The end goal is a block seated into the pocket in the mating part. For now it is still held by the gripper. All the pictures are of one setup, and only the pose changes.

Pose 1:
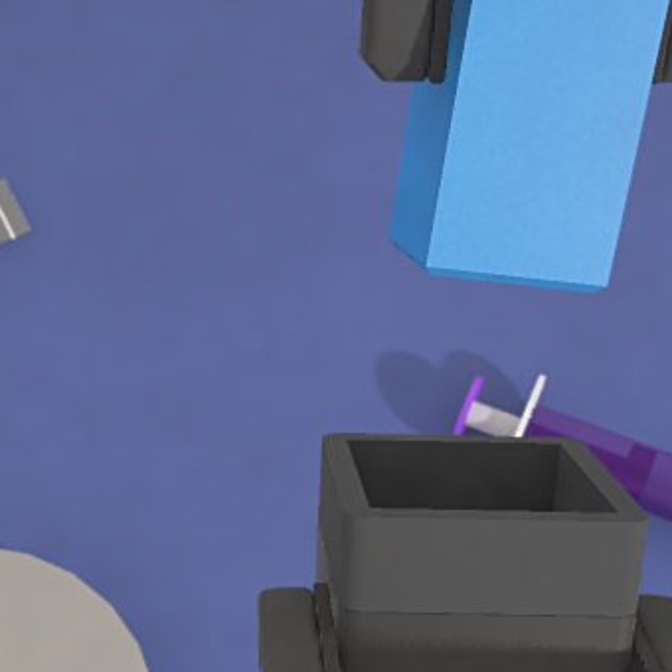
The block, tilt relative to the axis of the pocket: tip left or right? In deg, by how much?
left, 6°
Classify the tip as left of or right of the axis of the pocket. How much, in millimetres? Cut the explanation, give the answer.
0.0 mm
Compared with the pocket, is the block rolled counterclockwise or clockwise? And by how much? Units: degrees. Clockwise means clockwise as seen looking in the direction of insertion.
counterclockwise, 5°
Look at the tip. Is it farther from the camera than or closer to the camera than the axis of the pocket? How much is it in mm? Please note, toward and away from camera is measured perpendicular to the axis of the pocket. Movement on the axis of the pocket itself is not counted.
closer, 2.4 mm
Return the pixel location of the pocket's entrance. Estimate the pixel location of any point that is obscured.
(472, 473)

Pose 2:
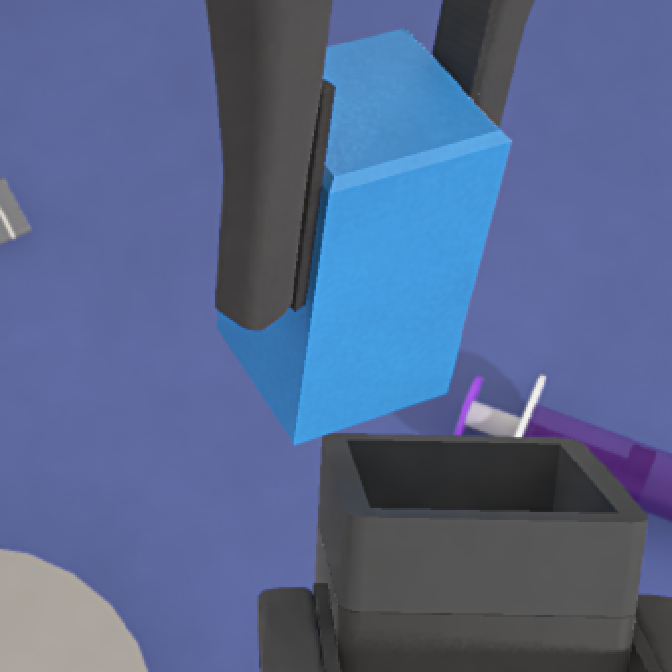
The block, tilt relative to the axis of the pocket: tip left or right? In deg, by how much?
left, 6°
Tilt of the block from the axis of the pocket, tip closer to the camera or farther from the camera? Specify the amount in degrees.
farther, 32°
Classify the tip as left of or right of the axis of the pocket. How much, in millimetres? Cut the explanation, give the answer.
left, 17.5 mm
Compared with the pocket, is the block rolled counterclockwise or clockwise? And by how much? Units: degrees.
counterclockwise, 26°
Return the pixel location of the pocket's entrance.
(472, 473)

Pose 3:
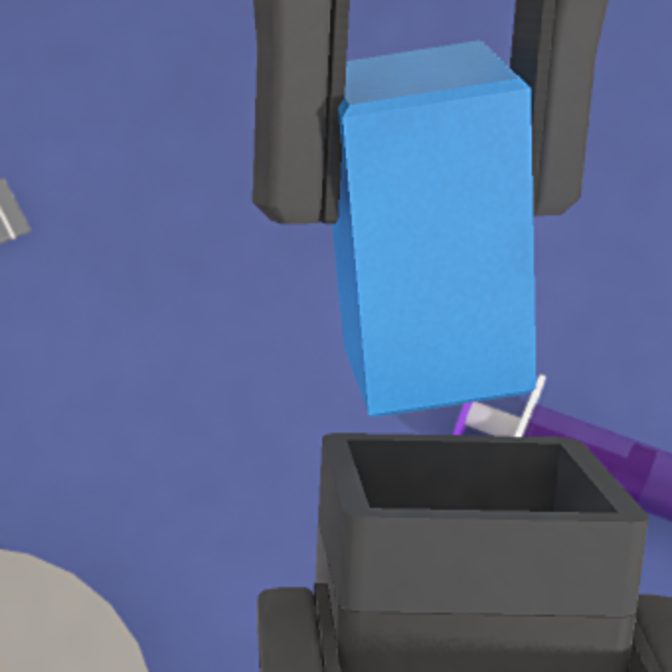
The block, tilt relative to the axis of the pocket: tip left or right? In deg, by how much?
right, 7°
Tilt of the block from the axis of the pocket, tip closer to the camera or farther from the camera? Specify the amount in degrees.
farther, 13°
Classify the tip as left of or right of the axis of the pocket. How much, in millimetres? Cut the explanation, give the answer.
left, 5.3 mm
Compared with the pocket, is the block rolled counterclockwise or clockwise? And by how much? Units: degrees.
counterclockwise, 3°
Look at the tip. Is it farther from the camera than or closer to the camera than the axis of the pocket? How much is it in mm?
farther, 8.8 mm
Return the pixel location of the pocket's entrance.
(472, 473)

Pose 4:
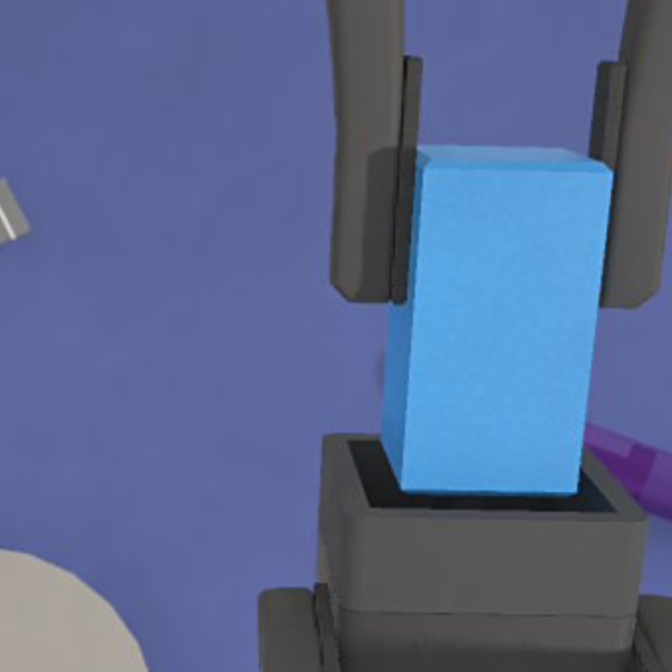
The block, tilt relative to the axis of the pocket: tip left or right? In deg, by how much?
0°
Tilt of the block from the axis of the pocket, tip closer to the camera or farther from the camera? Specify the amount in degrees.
0°
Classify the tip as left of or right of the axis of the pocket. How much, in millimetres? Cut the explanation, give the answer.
0.0 mm
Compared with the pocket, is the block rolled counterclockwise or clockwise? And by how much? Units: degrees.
0°
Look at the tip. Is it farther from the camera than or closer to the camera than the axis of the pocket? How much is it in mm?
0.0 mm
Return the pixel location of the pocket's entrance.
(472, 473)

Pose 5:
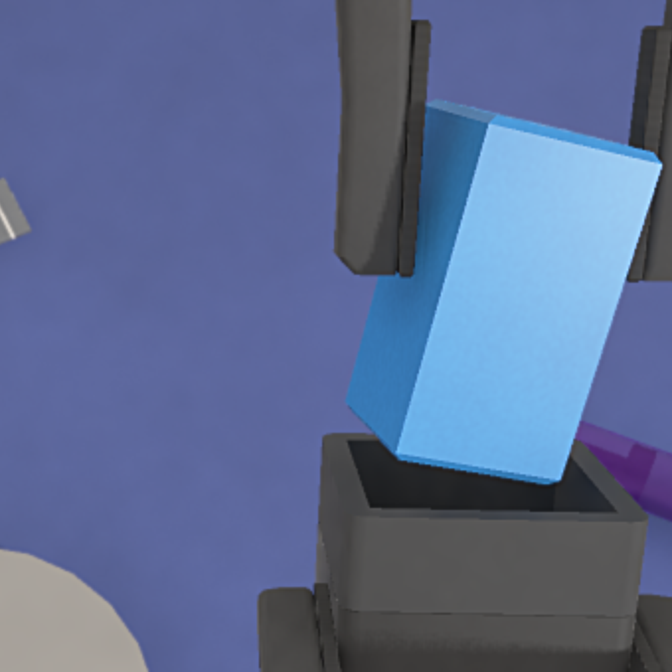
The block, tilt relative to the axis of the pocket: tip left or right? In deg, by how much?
left, 11°
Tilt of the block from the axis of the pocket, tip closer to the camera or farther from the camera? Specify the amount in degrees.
closer, 3°
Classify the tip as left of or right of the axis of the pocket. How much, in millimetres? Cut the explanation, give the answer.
left, 3.3 mm
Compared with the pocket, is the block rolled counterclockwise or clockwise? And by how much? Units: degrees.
counterclockwise, 11°
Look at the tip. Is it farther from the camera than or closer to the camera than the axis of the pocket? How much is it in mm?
closer, 4.2 mm
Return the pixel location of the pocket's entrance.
(472, 473)

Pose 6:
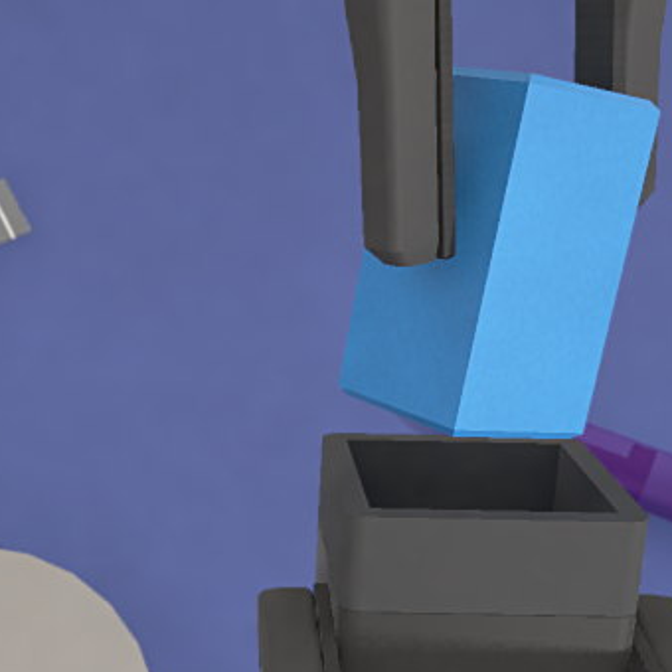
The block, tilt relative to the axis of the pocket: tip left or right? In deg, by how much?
left, 7°
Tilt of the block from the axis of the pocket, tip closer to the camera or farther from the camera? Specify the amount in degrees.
closer, 5°
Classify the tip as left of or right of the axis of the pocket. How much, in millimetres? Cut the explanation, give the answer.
left, 2.3 mm
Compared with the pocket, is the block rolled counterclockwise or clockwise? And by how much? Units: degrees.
counterclockwise, 33°
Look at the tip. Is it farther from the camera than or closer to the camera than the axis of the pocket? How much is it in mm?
closer, 6.0 mm
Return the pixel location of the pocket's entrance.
(472, 473)

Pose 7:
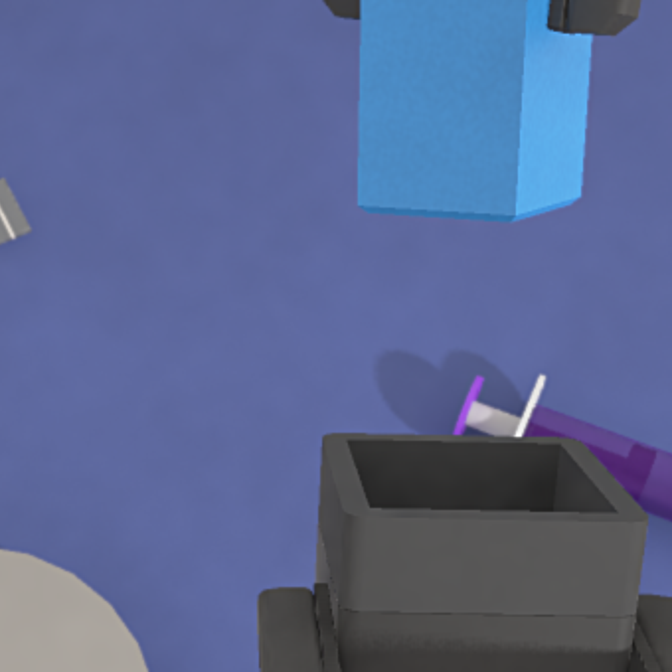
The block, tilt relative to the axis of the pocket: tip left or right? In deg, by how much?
right, 2°
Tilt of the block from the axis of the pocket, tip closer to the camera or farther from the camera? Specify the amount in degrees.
0°
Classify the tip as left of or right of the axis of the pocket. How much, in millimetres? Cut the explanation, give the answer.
left, 2.9 mm
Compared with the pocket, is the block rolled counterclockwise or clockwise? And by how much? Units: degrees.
clockwise, 35°
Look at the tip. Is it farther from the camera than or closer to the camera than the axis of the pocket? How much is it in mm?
farther, 10.5 mm
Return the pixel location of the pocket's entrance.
(472, 473)

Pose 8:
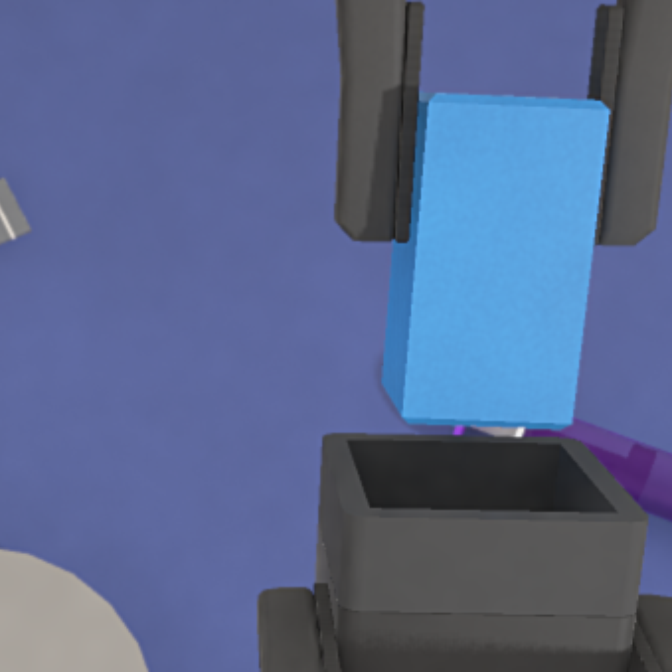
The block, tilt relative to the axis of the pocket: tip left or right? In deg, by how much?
left, 1°
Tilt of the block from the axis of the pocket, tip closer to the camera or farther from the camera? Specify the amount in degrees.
closer, 2°
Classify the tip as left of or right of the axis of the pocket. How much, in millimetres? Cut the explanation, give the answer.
left, 0.8 mm
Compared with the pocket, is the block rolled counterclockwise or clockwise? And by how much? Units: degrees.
0°
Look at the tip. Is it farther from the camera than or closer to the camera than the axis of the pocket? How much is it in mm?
farther, 7.5 mm
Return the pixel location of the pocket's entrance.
(472, 473)
